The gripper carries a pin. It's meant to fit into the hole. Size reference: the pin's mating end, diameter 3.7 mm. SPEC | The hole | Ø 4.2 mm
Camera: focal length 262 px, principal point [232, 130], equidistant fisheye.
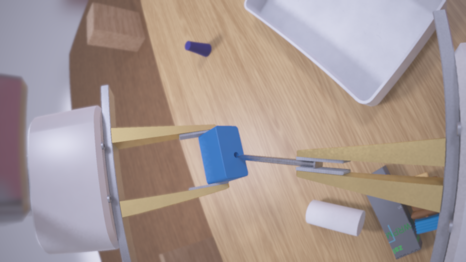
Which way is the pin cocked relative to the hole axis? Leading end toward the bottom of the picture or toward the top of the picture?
Up
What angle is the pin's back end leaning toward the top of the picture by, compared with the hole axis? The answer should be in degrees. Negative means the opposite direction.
-19
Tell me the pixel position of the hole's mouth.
[236, 155]
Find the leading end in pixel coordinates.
[237, 156]
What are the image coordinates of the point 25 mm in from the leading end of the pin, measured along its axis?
[266, 159]
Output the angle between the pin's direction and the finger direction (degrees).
0
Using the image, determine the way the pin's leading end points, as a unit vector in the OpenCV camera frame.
[-0.66, 0.00, 0.75]
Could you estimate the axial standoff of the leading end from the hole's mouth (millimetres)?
0.9
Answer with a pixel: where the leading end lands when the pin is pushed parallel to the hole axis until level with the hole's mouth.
[236, 157]
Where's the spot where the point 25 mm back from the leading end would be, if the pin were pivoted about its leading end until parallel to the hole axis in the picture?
[264, 145]
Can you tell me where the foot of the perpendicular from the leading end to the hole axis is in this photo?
[237, 154]
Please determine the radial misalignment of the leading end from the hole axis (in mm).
1.3
